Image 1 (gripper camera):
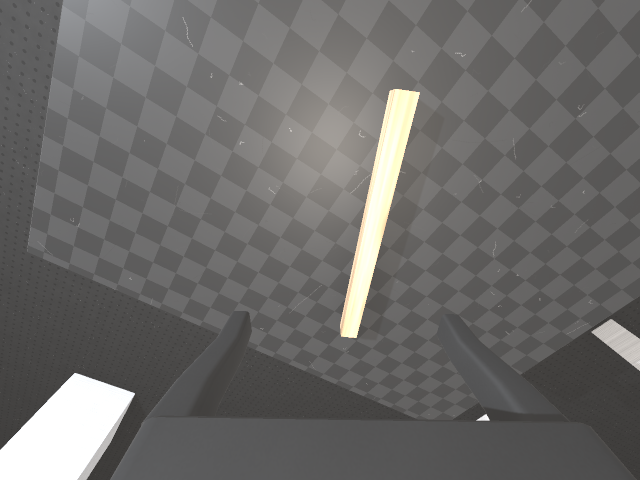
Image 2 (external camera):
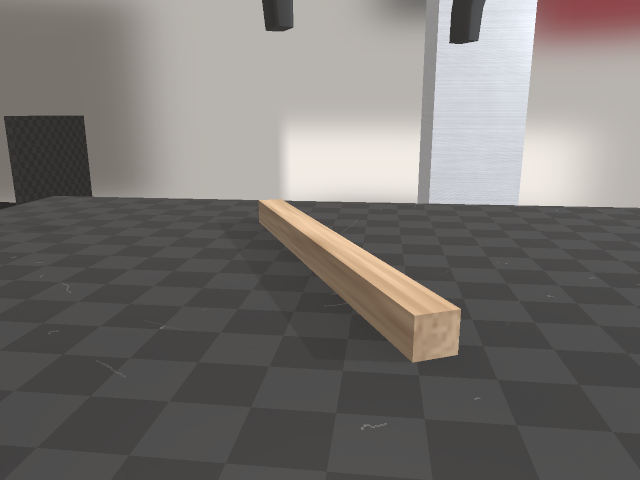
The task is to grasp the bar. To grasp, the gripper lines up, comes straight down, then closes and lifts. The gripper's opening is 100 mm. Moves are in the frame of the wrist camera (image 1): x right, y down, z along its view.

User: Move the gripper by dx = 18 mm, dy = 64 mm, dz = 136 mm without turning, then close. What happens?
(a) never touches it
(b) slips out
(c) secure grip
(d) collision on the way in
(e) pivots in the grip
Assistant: a

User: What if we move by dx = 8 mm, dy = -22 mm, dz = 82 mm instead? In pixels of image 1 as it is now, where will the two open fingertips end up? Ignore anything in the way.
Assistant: [286, 265] and [403, 267]

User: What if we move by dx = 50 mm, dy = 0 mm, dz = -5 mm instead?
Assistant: [345, 325] and [540, 328]

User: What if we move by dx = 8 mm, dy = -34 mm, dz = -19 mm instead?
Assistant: [257, 262] and [477, 265]

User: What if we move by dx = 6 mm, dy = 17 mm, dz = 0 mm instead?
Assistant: [262, 355] and [450, 358]
